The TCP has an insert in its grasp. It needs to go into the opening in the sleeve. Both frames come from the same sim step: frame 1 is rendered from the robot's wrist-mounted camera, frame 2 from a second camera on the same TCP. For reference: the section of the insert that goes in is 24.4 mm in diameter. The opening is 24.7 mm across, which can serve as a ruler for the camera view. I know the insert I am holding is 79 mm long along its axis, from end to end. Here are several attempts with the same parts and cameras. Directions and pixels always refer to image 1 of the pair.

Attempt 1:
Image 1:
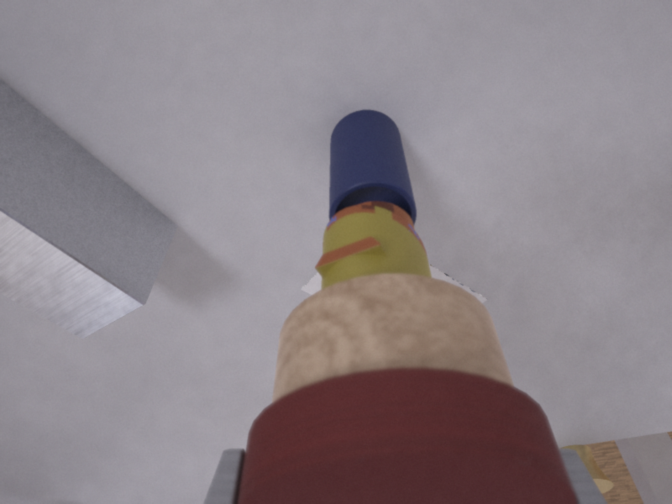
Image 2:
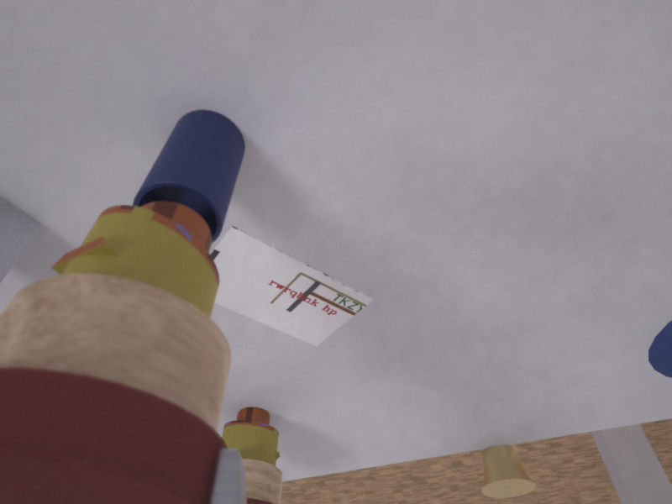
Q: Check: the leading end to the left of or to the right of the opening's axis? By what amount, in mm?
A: 0.0 mm
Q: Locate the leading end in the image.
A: [374, 231]
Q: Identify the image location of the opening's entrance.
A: [372, 218]

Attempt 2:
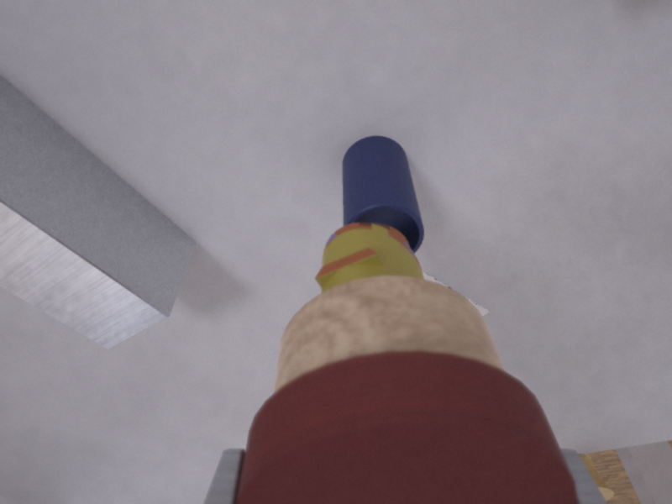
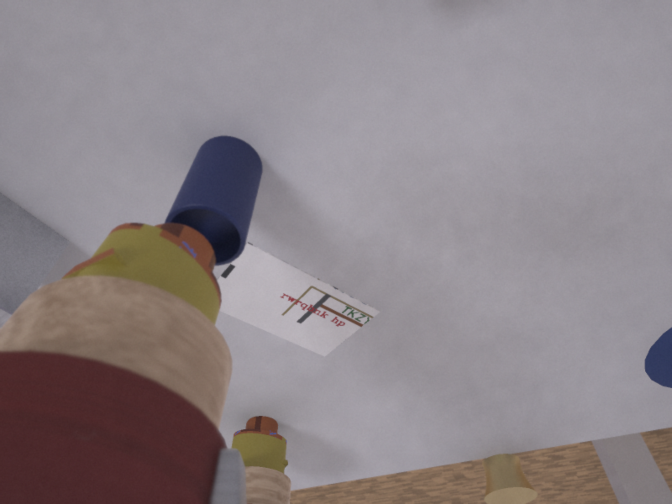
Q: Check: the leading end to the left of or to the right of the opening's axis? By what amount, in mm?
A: Left, 4.6 mm
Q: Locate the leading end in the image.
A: [371, 253]
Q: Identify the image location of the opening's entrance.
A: [383, 237]

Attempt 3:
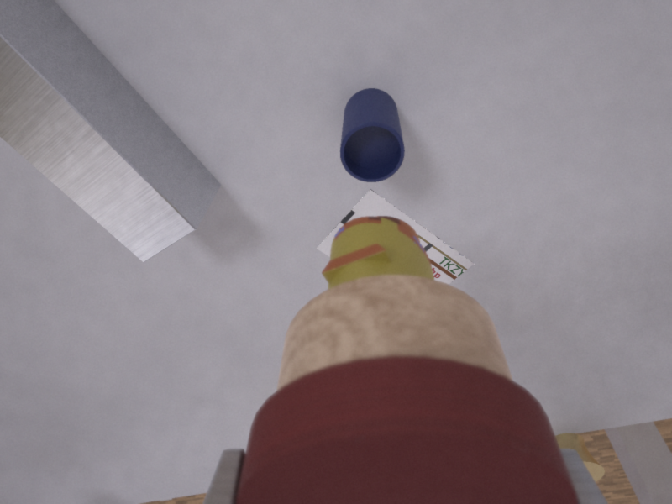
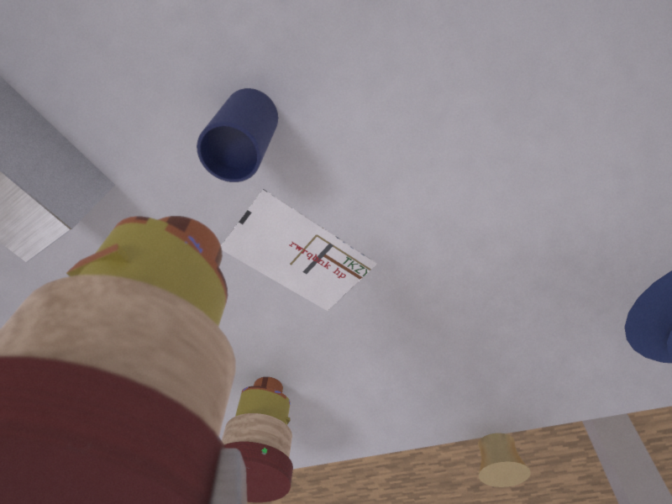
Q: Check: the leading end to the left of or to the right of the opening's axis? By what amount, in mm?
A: Right, 1.6 mm
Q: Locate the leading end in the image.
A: [380, 246]
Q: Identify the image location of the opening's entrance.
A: [372, 153]

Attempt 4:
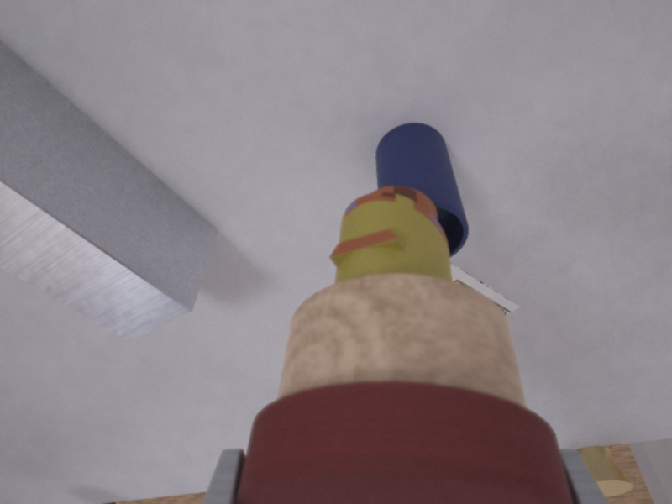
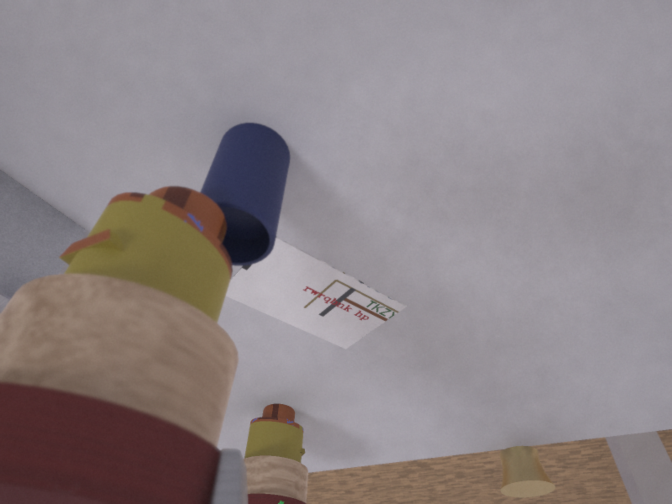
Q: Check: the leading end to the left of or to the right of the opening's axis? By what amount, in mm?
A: Left, 8.0 mm
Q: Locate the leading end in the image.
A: [395, 216]
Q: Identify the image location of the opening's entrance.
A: [424, 236]

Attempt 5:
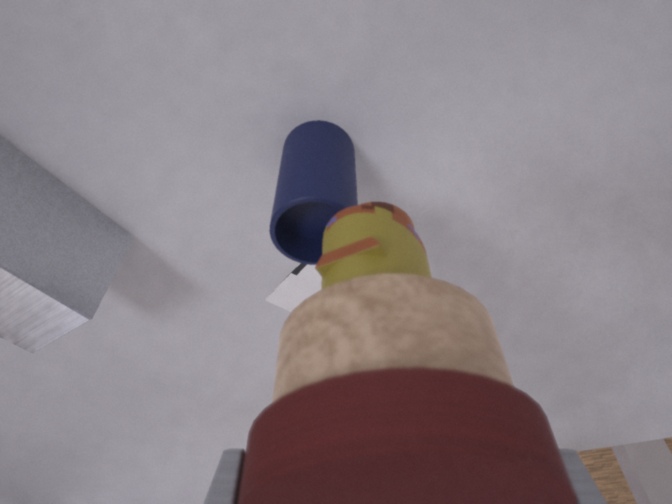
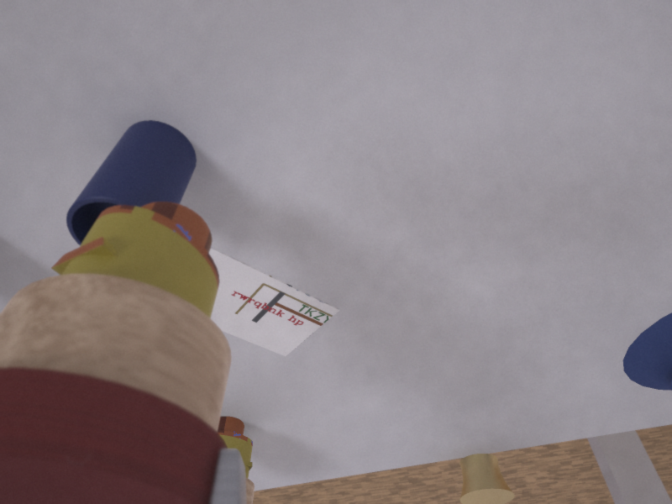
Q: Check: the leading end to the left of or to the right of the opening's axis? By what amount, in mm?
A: Right, 18.4 mm
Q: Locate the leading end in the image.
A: [374, 231]
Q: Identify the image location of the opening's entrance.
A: [314, 234]

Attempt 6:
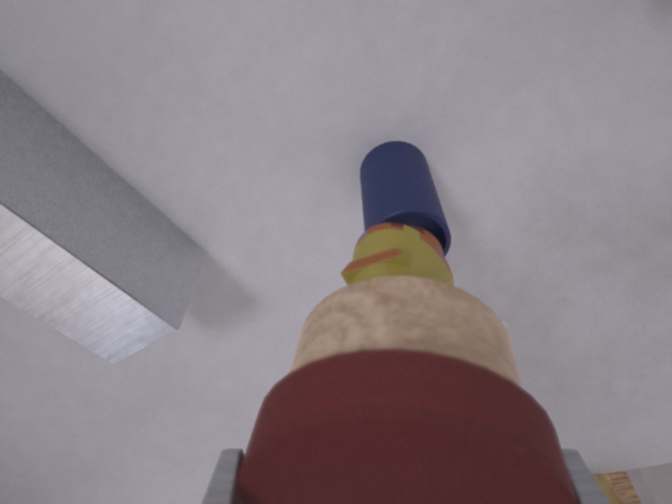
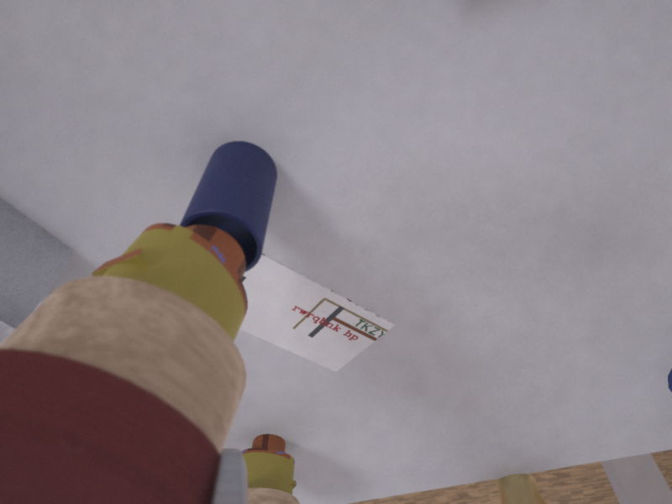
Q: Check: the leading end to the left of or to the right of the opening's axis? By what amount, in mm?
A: Left, 1.9 mm
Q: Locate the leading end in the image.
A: [404, 255]
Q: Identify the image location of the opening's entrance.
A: [408, 245]
